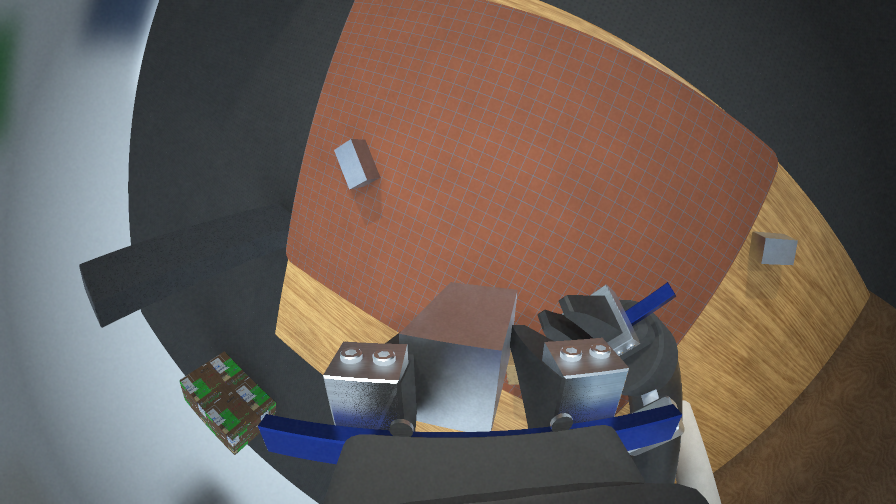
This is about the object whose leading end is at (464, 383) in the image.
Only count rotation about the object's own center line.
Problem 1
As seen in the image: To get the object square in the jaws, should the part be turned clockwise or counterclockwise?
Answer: counterclockwise
